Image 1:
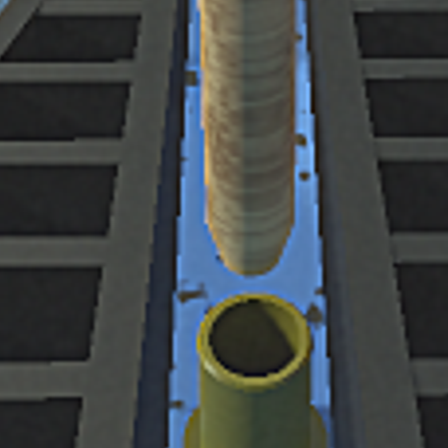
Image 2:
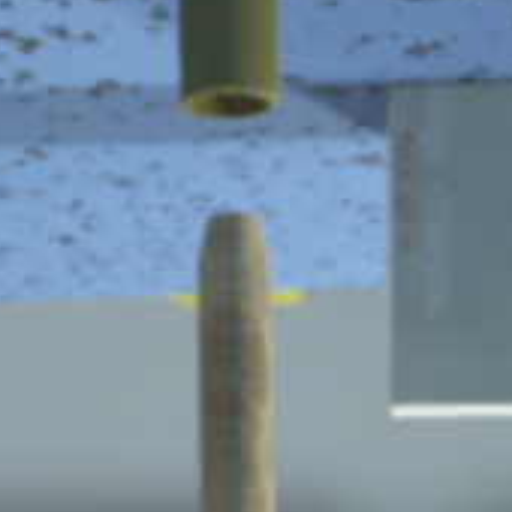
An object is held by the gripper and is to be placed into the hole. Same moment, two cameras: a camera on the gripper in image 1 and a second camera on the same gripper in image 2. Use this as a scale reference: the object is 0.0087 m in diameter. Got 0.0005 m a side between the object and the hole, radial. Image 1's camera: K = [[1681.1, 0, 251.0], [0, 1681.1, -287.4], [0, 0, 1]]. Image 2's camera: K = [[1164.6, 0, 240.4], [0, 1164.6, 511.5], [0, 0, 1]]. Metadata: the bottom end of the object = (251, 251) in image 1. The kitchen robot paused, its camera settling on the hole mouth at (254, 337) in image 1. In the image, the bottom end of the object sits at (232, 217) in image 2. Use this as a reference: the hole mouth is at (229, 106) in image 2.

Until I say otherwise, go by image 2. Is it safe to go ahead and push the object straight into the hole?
Yes. It's lined up and straight, so guide it straight in.
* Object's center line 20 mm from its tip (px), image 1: (249, 108)
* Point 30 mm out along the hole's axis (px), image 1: (253, 132)
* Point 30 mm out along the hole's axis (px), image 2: (231, 358)
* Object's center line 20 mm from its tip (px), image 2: (234, 384)
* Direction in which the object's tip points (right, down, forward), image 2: [-0.01, -1.00, -0.04]
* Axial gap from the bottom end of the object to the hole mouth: 13 mm
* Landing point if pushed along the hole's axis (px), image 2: (231, 106)
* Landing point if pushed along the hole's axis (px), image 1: (251, 336)
